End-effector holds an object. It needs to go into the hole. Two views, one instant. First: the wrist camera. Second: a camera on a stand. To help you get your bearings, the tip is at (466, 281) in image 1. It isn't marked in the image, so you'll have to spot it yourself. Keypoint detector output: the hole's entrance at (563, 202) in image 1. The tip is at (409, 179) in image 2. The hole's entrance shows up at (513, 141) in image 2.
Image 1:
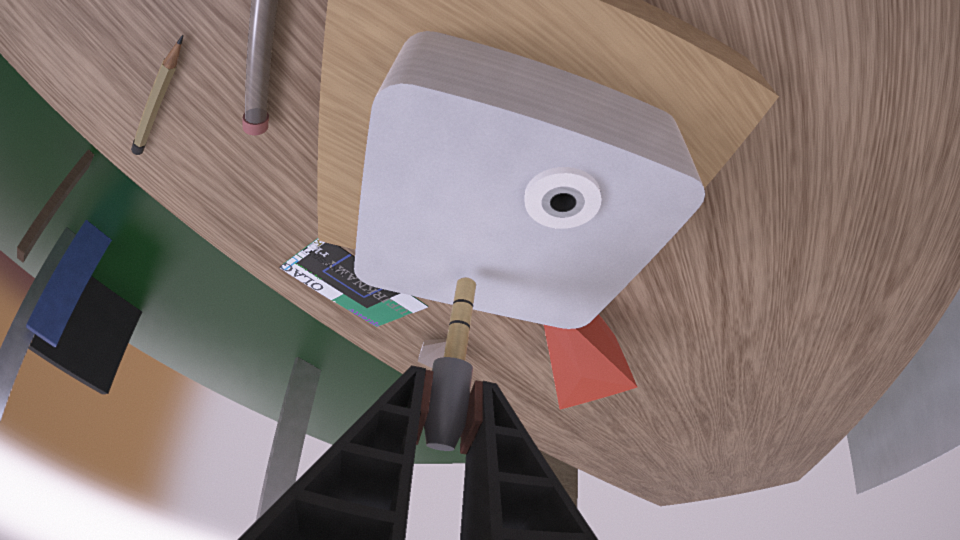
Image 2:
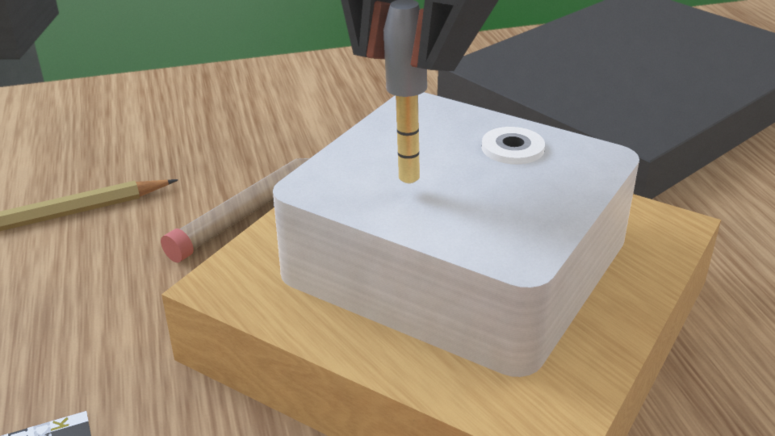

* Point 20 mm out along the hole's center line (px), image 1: (567, 262)
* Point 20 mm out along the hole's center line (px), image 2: (518, 85)
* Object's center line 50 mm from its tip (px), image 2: (404, 19)
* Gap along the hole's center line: 2.5 mm
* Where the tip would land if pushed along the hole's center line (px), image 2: (409, 186)
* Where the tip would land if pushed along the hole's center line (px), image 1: (467, 275)
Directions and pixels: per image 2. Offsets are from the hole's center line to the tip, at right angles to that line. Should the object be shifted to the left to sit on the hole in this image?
No
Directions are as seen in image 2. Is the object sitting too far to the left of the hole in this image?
Yes
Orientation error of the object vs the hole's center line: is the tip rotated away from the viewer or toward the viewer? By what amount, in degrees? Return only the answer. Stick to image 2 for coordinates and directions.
Toward, 0.8°
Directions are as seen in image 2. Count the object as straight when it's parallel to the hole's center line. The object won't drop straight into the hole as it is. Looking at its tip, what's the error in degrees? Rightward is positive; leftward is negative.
+2.0°
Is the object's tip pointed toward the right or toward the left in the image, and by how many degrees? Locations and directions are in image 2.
Toward the right, 2.0°
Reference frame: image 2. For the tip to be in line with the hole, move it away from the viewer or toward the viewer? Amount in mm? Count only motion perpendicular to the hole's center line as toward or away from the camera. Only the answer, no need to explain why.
Away, 30.1 mm
